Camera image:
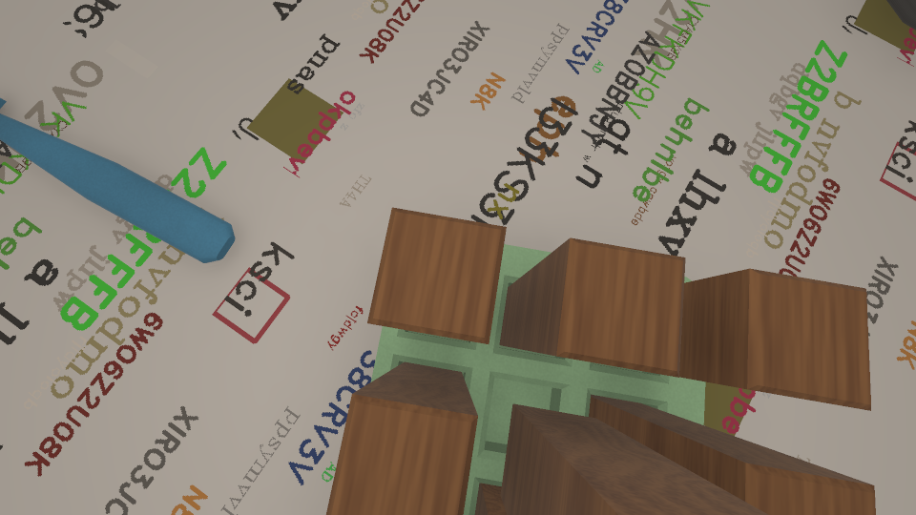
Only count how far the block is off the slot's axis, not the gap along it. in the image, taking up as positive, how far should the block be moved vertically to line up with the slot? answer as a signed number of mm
+1.7 mm

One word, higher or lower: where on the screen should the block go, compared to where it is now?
higher
